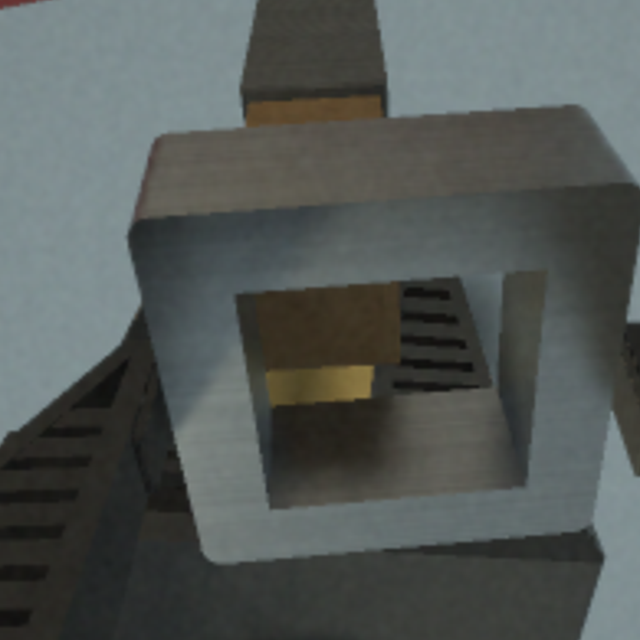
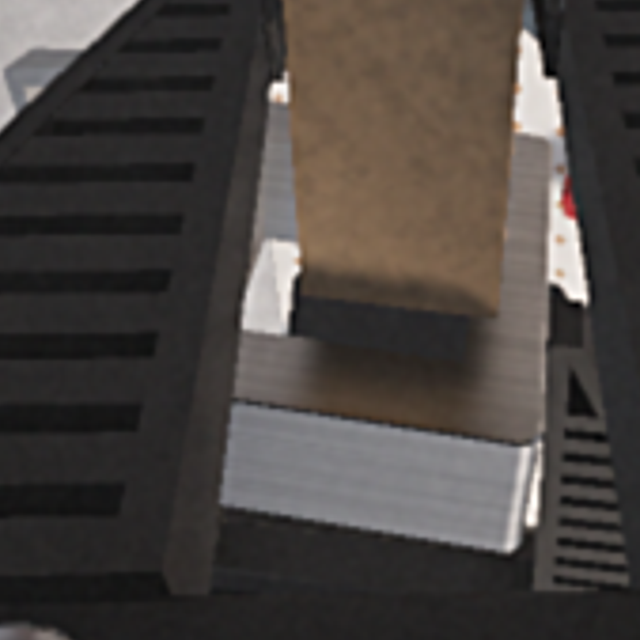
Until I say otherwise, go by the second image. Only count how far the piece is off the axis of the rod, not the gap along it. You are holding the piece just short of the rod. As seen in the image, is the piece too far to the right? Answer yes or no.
No
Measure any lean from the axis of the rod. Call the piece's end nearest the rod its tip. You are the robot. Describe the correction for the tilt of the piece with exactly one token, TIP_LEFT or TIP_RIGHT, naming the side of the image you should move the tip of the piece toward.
TIP_LEFT
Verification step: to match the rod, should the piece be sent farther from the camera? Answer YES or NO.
NO
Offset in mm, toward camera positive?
-4.5 mm
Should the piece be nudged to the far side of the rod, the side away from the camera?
No
